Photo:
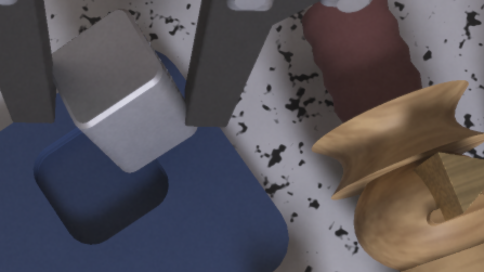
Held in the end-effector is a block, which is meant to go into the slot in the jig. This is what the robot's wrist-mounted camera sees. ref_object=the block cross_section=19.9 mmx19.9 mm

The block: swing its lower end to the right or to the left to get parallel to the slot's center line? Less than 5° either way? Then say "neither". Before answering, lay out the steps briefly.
Lower end at [145, 121]
20 mm back along its center line: [112, 79]
If it were straight, that would be at [142, 89]
The difference has a component of 26.7 px to the left
At about 5.02 px/mm, that's 26.7 / 5.02 = 5.3 mm
Its rear end leans asin(5.3 / 20) = 15° that way, so its lower end points to the right
Final answer: Left

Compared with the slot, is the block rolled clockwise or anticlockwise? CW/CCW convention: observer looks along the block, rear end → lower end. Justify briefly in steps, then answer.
Across its lower end, its midline runs from [112, 143] to [180, 98]
Matched to the slot, that would run from [113, 146] to [178, 95]
So it's rolled about 6° clockwise
Final answer: Clockwise

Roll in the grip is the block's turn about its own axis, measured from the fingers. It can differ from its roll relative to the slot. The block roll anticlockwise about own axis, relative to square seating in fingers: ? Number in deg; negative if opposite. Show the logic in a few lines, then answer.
Across its lower end, its midline runs from [112, 143] to [180, 98]
Square in the fingers, that would run from [108, 126] to [184, 115]
So it's rolled about 27° anticlockwise
Final answer: 27

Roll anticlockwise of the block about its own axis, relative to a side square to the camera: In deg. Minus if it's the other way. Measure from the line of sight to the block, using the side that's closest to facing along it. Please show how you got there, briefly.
Across its lower end, its midline runs from [112, 143] to [180, 98]
Square to the camera, that would run from [114, 147] to [177, 94]
So it's rolled about 9° clockwise
Final answer: -9

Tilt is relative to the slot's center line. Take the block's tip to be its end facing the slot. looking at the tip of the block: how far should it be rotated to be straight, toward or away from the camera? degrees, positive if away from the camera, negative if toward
+12°

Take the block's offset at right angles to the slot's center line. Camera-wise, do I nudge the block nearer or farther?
nearer

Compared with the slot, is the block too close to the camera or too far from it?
Too far
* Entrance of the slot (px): [100, 177]
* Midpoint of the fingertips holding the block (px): [120, 105]
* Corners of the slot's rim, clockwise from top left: [23, 162], [116, 100], [179, 191], [83, 255]
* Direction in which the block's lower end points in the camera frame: [0.37, 0.24, 0.90]
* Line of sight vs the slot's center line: 15°
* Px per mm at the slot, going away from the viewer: 4.1
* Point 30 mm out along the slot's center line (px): [85, 141]

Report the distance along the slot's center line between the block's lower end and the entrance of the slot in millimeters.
Unclear from nearly end-on: probably 7 to 25 mm. A look from the side would settle it.
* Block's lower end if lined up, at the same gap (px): [96, 166]
